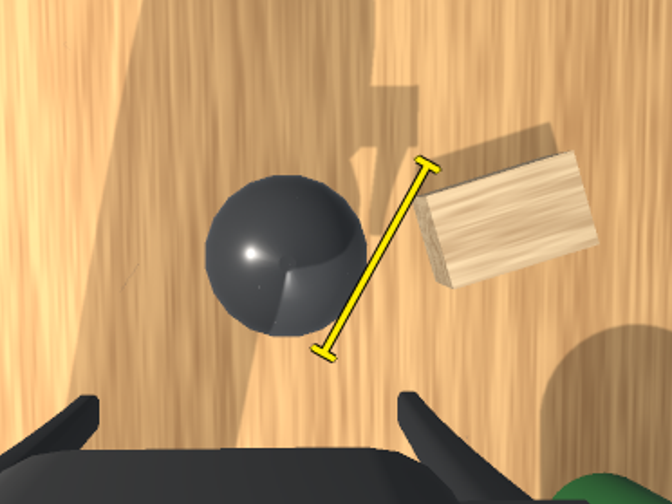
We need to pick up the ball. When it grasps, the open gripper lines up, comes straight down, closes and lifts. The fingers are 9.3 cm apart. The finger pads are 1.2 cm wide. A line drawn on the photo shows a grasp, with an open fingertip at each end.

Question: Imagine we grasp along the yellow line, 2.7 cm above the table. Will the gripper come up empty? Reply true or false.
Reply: true
